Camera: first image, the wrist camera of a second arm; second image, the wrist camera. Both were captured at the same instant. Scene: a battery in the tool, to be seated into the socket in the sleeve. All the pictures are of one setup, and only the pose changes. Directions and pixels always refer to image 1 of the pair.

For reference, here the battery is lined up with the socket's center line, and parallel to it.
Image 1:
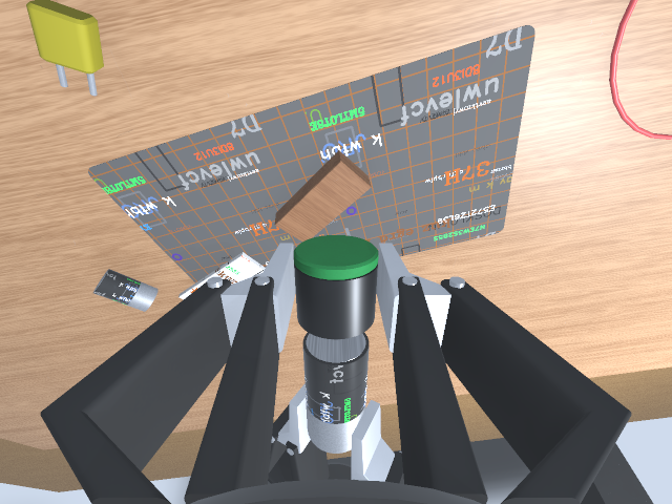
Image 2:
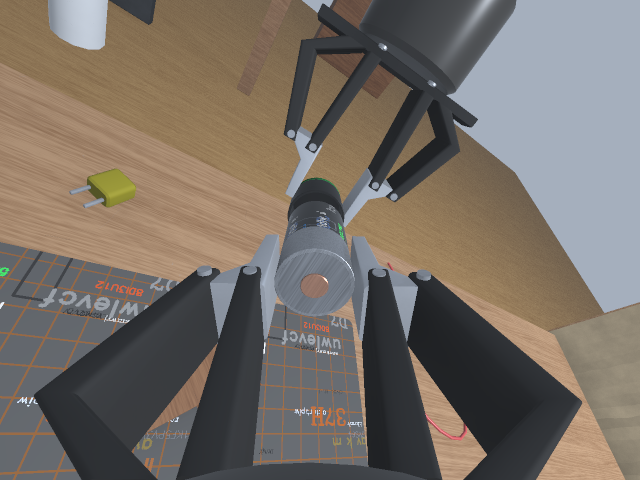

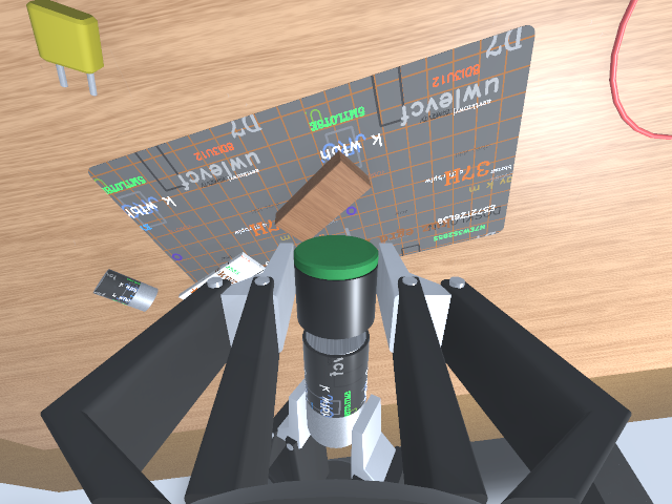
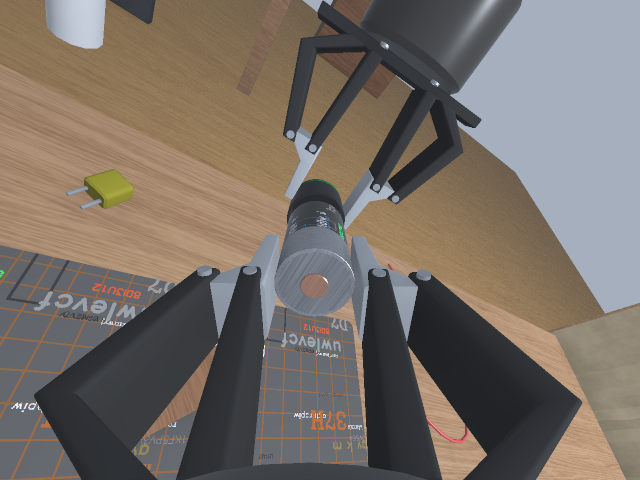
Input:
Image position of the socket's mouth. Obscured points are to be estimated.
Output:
(336, 314)
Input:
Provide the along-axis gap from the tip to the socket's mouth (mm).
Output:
11

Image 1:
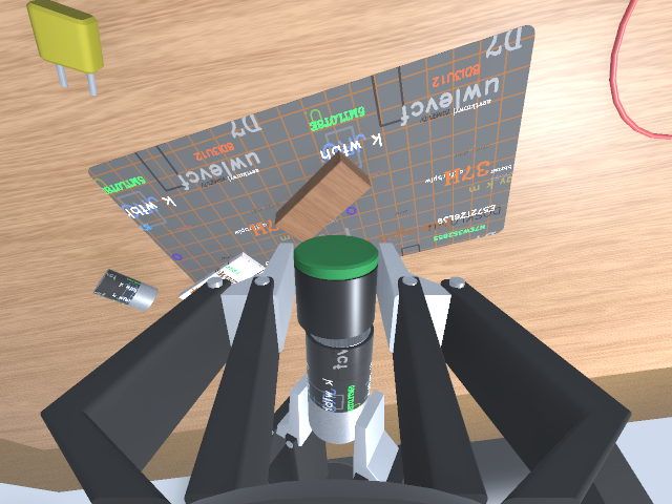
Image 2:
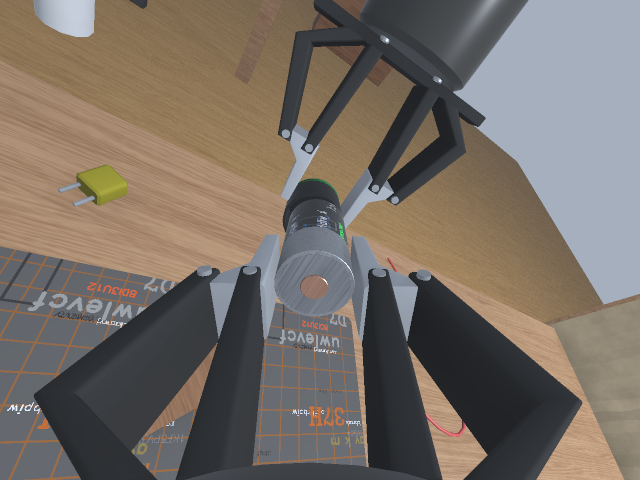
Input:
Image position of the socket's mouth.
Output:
(336, 314)
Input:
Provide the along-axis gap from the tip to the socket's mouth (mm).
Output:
5

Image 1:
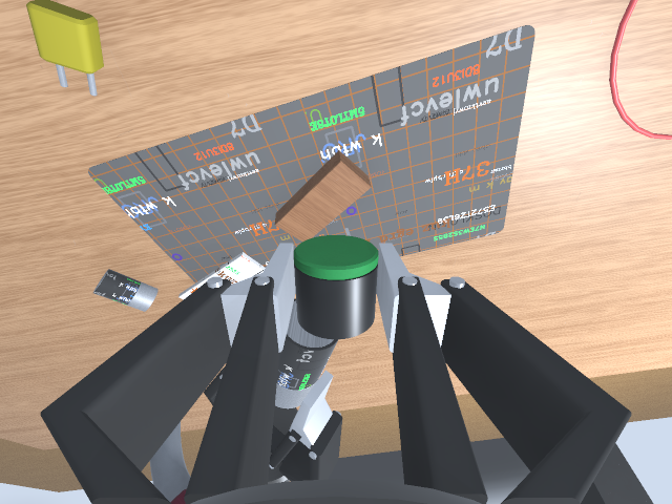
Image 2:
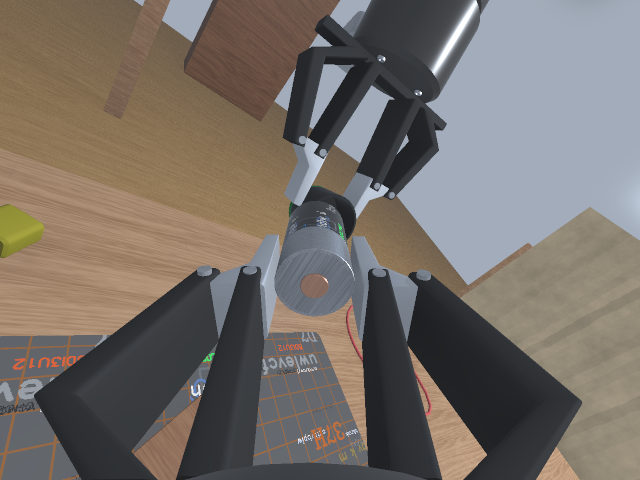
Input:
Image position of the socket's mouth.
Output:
(336, 314)
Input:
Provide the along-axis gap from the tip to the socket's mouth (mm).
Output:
8

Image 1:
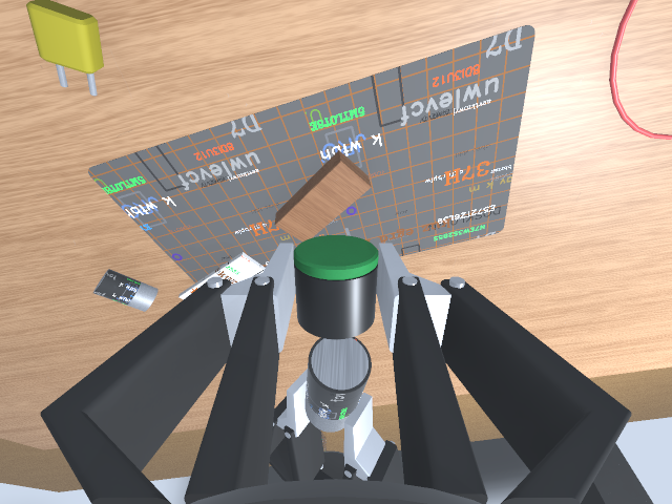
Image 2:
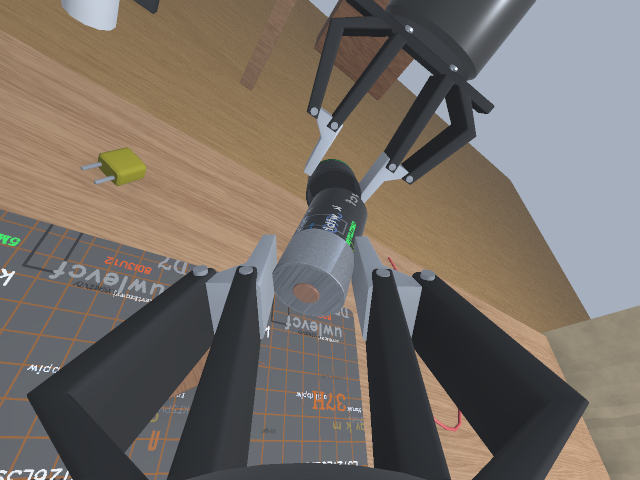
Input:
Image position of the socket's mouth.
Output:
(336, 314)
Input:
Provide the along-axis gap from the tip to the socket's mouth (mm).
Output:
28

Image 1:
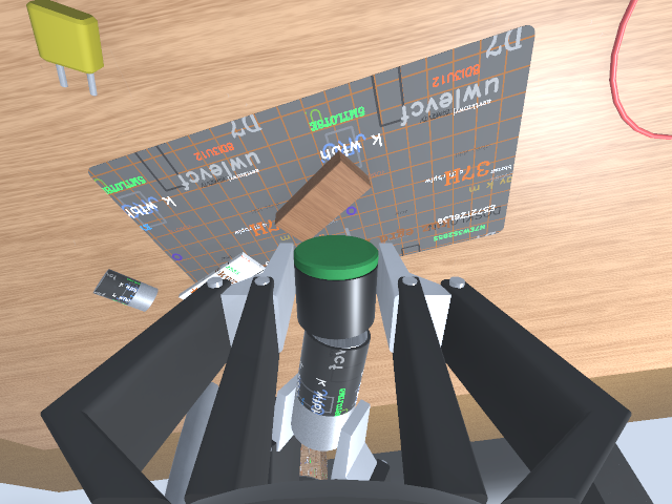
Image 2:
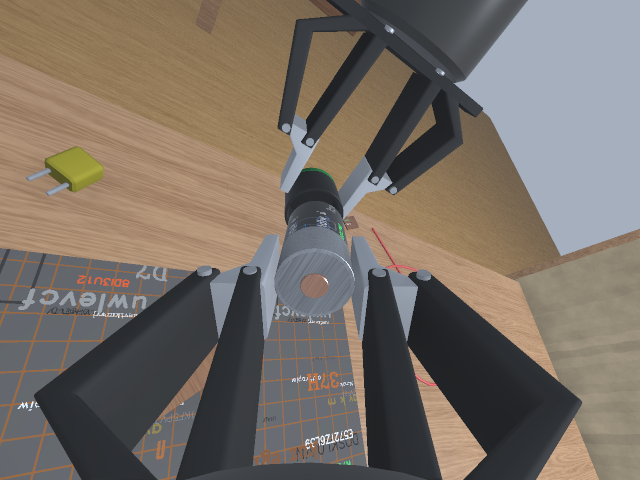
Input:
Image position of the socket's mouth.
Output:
(336, 314)
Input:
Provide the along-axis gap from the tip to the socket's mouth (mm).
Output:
10
